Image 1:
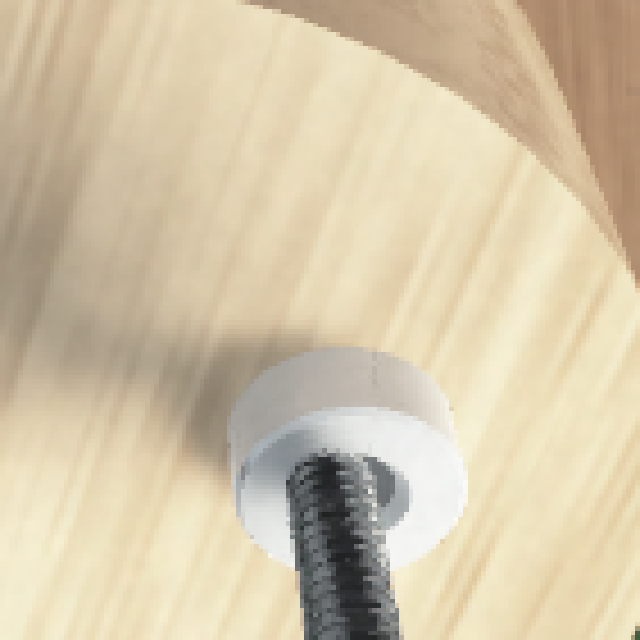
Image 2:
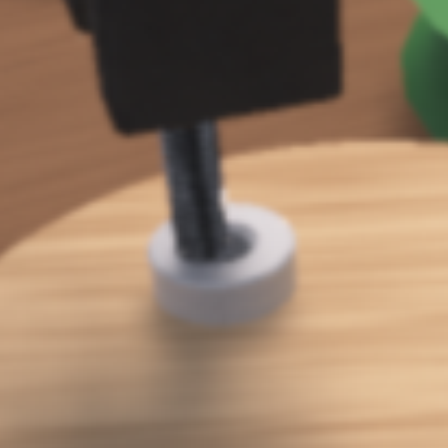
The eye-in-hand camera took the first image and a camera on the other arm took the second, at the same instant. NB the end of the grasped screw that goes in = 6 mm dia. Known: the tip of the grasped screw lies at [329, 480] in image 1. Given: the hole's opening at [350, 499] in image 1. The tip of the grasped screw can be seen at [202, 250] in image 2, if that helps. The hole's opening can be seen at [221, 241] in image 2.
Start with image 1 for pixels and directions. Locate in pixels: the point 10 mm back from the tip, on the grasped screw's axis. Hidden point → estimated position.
[352, 629]

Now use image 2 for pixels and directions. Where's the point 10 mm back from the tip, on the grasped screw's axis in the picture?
[193, 168]

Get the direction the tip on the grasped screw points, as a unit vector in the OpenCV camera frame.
[0.03, 0.76, 0.65]

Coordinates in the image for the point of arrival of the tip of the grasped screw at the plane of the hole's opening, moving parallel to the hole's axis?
[203, 254]

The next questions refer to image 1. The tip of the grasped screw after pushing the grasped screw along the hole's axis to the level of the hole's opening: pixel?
[327, 472]

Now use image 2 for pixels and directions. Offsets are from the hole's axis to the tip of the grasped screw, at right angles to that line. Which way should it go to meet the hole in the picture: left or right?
Right

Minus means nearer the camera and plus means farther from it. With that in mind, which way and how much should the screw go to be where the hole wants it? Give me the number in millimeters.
+2 mm

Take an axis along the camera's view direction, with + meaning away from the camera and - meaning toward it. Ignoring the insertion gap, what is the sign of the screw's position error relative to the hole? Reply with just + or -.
-

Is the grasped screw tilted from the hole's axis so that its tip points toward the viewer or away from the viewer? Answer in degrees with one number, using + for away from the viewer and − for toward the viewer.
0
